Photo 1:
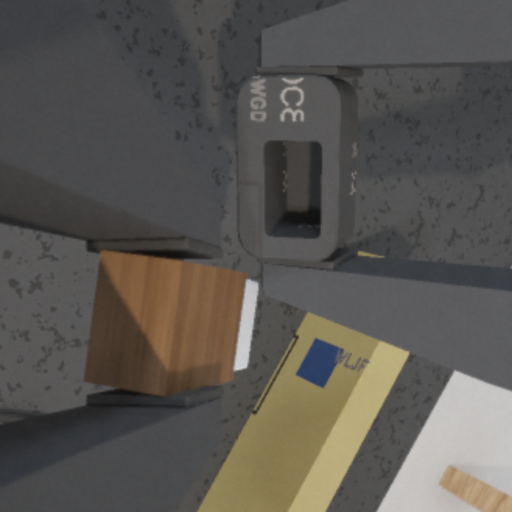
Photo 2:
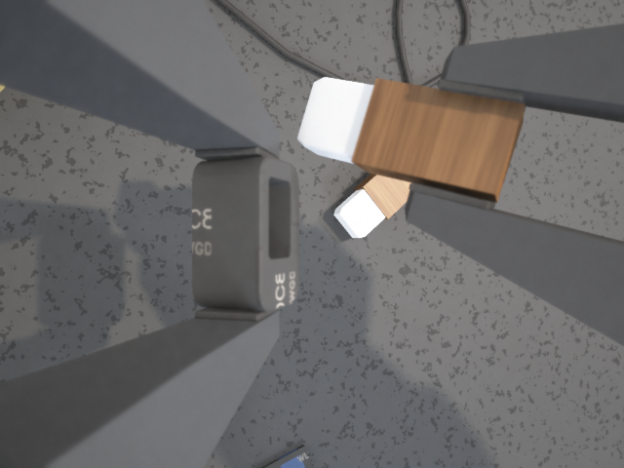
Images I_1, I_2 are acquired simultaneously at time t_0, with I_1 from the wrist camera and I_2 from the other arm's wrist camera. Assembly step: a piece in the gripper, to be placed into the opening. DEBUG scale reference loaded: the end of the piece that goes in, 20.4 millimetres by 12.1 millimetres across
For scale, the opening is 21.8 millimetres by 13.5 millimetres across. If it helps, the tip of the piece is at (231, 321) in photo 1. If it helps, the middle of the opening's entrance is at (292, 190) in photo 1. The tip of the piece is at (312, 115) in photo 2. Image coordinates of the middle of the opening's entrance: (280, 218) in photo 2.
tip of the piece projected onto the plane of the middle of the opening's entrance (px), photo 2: (300, 117)
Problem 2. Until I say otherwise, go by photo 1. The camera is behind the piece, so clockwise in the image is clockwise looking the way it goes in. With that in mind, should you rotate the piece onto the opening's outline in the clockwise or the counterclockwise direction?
Rotate it in the counterclockwise direction.
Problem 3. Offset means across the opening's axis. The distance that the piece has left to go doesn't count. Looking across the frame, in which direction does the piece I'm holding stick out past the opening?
To the left.
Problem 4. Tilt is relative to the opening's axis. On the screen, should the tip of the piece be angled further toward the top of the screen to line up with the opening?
Yes
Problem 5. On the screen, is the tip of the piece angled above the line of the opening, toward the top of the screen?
No
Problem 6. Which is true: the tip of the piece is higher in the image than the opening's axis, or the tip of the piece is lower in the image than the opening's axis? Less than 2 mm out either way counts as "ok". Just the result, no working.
lower
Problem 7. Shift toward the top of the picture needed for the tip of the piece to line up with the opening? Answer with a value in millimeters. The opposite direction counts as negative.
31.1
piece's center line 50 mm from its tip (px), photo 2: (483, 151)
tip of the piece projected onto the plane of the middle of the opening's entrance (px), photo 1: (237, 317)
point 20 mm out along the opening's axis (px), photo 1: (265, 201)
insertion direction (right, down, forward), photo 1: [0.28, -0.27, 0.92]
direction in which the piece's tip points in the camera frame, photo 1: [0.22, 0.01, 0.98]
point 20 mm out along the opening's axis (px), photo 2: (349, 217)
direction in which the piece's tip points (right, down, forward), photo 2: [-0.87, -0.29, 0.41]
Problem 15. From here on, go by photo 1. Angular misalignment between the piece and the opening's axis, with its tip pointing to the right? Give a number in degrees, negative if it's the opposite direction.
-3
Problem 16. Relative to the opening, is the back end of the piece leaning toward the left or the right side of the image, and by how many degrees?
Toward the right side, 3 degrees
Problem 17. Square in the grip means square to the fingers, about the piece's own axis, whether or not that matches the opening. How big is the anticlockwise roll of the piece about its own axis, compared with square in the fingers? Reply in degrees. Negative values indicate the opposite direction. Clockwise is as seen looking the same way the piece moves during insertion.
-9
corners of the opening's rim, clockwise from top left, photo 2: (268, 176), (290, 181), (290, 257), (268, 259)
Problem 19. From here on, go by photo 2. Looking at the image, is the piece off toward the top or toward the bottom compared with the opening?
It's off toward the top of the image.
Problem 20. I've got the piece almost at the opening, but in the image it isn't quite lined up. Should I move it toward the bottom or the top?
bottom
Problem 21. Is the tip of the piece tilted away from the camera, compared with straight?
Yes
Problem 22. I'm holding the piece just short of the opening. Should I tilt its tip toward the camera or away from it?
Toward the camera.
